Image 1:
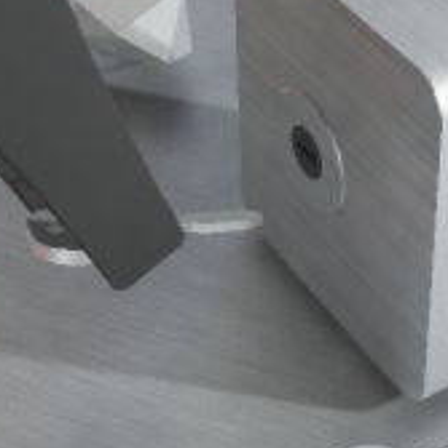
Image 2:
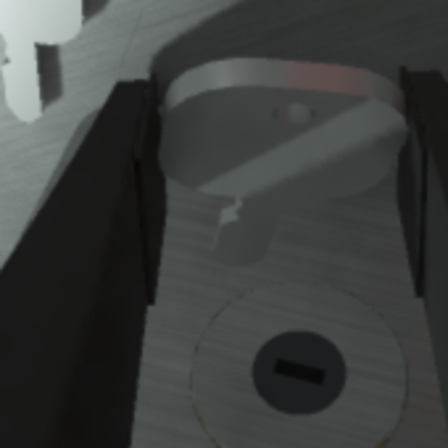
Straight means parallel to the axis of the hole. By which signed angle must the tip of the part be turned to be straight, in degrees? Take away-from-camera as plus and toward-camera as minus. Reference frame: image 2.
-13°
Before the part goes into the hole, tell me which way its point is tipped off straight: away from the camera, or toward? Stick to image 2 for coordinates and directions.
Away
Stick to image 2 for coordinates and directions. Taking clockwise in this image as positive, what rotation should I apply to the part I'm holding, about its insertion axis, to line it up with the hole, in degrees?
+17°
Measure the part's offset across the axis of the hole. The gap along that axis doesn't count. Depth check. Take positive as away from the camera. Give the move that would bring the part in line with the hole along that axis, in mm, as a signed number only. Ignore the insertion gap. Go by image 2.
-6.4
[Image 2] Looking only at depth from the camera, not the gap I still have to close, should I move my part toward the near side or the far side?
Toward the near side.
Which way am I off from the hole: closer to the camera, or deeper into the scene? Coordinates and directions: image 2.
Deeper into the scene.
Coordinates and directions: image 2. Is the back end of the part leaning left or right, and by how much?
Right, 10°
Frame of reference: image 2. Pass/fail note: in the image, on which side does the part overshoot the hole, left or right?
Left
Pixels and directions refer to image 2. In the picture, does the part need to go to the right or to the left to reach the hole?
It needs to go to the right.
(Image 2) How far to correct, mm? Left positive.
-8.2 mm
